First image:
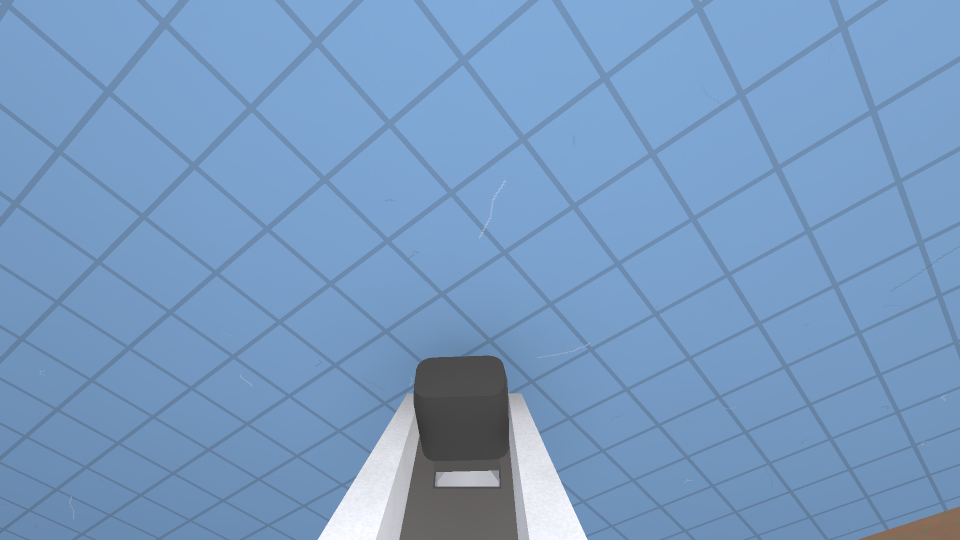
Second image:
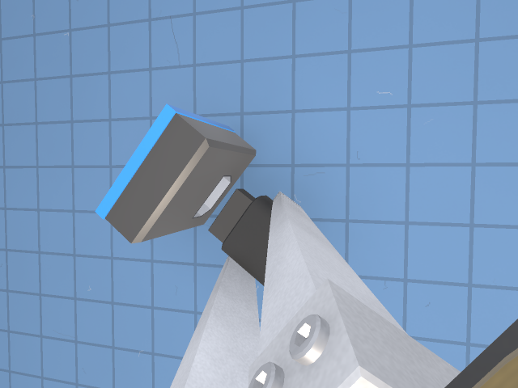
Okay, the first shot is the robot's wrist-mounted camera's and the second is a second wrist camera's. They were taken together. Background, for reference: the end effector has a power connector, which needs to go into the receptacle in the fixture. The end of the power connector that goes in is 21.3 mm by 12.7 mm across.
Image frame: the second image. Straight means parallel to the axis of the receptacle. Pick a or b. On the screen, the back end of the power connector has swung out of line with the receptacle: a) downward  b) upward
b
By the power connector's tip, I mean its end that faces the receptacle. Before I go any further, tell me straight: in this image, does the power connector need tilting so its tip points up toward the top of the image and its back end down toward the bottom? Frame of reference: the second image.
Yes
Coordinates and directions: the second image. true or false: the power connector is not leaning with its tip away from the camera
false
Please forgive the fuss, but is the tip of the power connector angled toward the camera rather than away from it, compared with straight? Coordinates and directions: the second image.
No
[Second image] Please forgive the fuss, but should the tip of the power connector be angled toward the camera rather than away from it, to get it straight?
Yes
